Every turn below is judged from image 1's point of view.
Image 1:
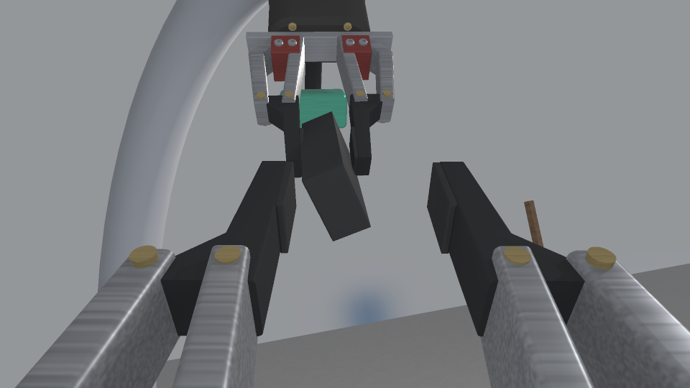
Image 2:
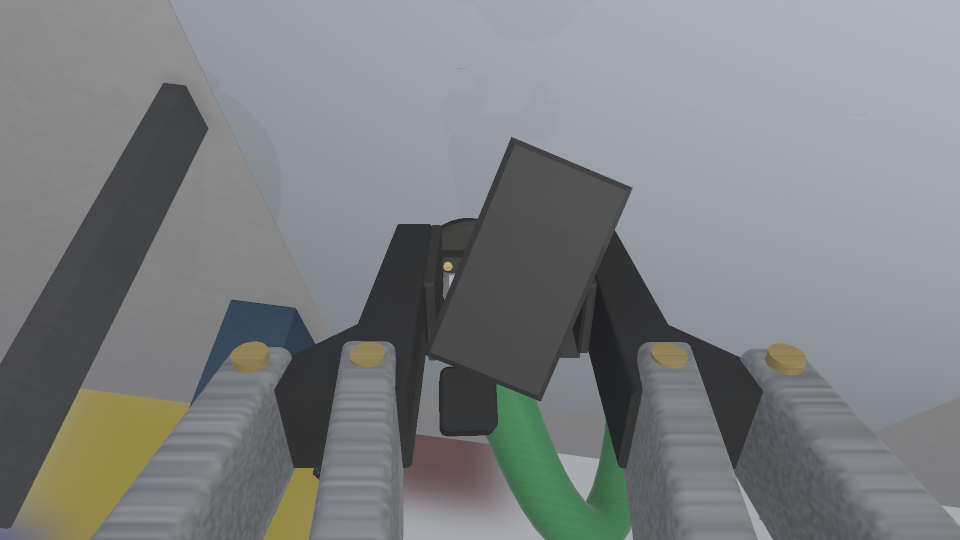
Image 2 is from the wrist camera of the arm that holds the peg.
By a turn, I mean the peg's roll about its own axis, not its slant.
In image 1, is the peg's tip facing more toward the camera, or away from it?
toward
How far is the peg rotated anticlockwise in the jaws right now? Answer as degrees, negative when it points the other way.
22
